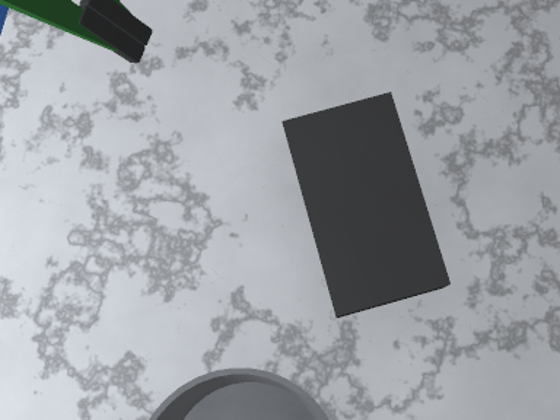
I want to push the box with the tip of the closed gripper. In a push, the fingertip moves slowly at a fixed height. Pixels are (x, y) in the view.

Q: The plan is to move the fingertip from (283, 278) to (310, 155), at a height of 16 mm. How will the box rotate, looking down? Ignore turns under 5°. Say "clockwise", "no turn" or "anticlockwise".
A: clockwise

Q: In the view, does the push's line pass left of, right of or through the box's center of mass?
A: Left of it

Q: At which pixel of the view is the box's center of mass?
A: (363, 206)

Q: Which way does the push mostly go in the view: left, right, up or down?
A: up
